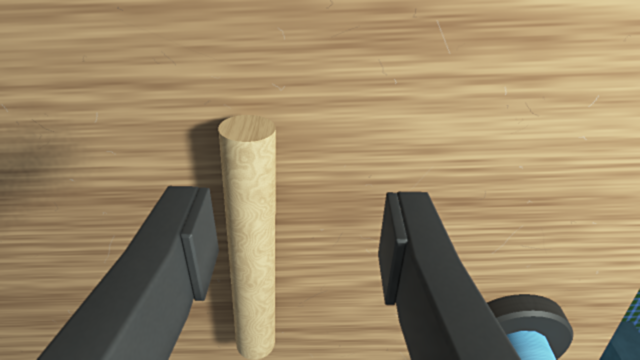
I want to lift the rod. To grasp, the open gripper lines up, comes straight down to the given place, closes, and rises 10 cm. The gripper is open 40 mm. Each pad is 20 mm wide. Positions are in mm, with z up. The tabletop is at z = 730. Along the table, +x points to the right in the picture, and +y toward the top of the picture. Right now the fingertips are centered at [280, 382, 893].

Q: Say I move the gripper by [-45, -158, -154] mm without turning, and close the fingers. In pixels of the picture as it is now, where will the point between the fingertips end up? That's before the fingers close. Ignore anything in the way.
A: [254, 247]

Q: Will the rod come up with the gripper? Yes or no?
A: Yes

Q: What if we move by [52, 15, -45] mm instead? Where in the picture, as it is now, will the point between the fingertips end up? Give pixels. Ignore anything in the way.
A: [473, 89]

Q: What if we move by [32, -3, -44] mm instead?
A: [403, 140]
